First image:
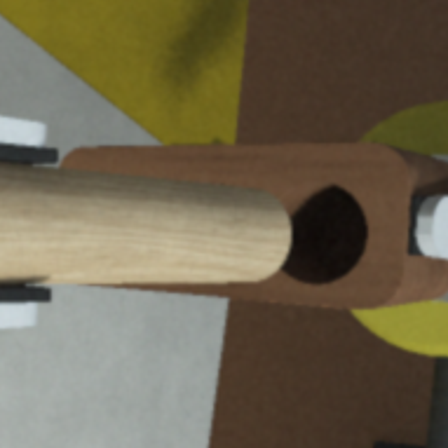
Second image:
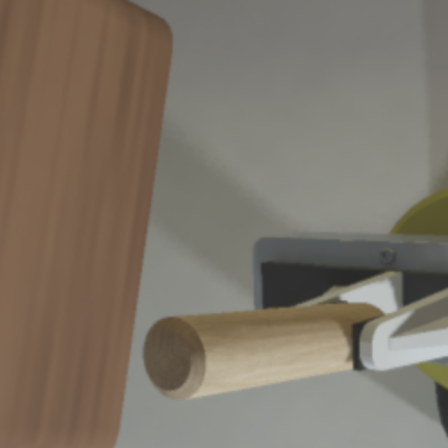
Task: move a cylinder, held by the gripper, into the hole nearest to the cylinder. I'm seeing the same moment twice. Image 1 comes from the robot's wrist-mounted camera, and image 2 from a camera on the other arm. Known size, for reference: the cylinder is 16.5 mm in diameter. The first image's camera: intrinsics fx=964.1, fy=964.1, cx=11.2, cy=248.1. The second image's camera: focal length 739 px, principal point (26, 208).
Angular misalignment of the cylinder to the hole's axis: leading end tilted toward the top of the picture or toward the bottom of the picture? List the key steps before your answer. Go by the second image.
Leading end at (166, 358)
50 mm back along its center line: (306, 340)
If it were straight, that would be at (306, 374)
The difference has a component of 33.9 px toward the top of the picture
At about 4.23 px/mm, that's 33.9 / 4.23 = 8.0 mm
Its back end leans asin(8.0 / 50) = 9° that way, so its leading end points toward the bottom of the picture
Answer: Down
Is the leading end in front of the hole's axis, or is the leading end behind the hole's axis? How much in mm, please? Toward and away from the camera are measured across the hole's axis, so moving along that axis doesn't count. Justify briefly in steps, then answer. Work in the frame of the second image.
The second image: leading end at (166, 358), hole at (71, 356)
The first image: leading end at (255, 235), hole at (315, 232)
Let g be the gap along the axis, d the offset away from the second image's camera, and s the offset downward in the second image
s ≈ -1.5 mm
In the second image it looks 18.8 mm out along the axis: 0.75 g - 0.67 d = 18.8
In the first image it looks 0.7 mm across the axis (down is positive): -1.0 d + 0.09 s = 0.7
Solving: g = 24.3 mm, d = -0.8 mm
Answer: In front, 0.8 mm
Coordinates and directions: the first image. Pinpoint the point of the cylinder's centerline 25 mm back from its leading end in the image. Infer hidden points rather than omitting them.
(167, 231)
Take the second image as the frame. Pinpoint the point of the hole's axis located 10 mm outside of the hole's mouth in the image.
(111, 360)
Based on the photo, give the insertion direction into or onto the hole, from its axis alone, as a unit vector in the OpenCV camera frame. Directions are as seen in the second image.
[-0.78, -0.20, -0.59]
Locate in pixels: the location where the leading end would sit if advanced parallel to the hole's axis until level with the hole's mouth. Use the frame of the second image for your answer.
(75, 348)
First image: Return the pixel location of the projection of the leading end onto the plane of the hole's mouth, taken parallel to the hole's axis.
(307, 236)
